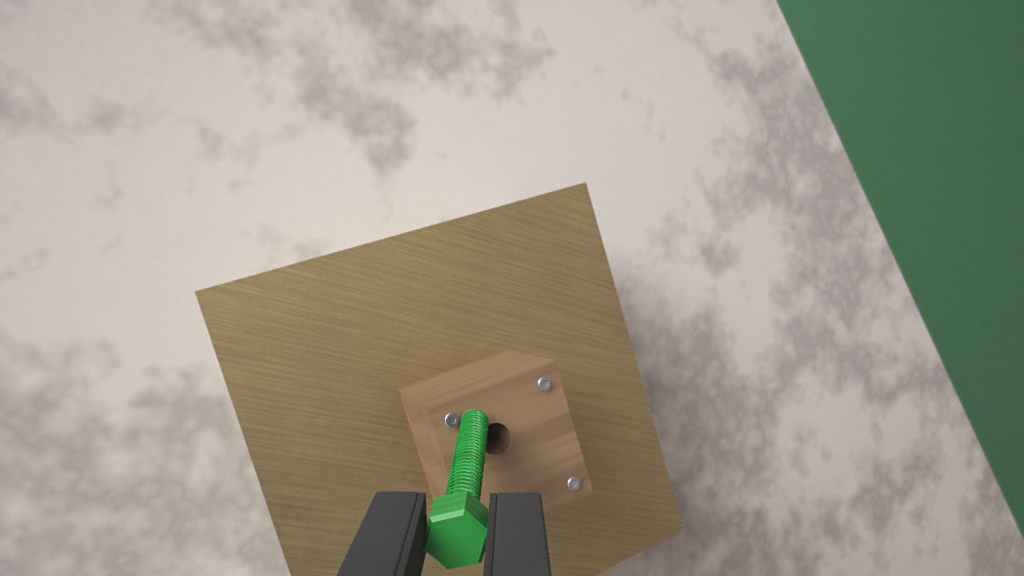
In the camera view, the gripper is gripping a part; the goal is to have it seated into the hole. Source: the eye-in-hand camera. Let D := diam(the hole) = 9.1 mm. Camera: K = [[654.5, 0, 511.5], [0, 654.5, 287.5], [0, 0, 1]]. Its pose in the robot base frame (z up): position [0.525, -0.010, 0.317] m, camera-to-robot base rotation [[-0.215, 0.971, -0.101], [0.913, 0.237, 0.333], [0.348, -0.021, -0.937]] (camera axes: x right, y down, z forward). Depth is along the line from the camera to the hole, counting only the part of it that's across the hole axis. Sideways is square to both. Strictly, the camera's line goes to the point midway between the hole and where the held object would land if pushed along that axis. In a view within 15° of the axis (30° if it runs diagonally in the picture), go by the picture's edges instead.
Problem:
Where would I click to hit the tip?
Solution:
(474, 421)

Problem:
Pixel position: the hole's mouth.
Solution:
(495, 438)

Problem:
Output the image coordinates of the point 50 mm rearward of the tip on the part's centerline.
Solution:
(457, 527)

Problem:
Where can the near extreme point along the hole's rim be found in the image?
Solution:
(482, 431)

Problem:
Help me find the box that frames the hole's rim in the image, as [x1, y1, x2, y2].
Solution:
[480, 422, 510, 454]

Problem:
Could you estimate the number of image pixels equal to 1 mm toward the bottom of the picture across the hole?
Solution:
3.6

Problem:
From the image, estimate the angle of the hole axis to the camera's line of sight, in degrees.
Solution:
22.1°

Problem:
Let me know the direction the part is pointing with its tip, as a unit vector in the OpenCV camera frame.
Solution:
[0.02, -0.24, 0.97]

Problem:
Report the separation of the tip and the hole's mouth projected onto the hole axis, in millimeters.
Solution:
2.9 mm

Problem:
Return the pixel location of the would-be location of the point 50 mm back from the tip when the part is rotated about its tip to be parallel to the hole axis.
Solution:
(545, 462)

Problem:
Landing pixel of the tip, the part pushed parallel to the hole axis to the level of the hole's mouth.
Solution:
(471, 419)

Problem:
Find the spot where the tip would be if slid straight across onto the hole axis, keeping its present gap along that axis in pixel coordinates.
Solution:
(498, 440)

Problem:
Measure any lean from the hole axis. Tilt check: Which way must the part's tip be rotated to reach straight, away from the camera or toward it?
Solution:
The tip must be rotated 10.0° toward the camera.

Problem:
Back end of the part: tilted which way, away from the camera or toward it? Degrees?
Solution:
Toward the camera, 10.0°

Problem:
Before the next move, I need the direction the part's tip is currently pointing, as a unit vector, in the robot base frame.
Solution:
[-0.33, 0.28, -0.90]

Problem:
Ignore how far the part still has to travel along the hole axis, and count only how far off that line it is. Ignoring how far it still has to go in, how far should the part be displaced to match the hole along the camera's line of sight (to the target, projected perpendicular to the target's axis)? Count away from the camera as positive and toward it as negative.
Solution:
+9.0 mm

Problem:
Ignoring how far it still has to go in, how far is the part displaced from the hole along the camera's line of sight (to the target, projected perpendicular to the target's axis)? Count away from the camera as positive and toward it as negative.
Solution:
-9.0 mm

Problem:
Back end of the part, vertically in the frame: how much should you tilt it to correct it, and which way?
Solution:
23.9°, up

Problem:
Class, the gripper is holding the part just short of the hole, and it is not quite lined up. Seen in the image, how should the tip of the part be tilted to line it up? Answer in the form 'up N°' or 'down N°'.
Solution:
down 23.9°

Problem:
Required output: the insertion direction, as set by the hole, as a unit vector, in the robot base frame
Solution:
[0.00, 0.00, -1.00]

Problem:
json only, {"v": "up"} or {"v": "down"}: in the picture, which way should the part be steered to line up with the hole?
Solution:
{"v": "down"}

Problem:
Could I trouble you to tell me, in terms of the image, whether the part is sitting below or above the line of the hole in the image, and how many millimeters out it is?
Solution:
Above, 1.3 mm

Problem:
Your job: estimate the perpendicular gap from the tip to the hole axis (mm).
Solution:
9.1 mm
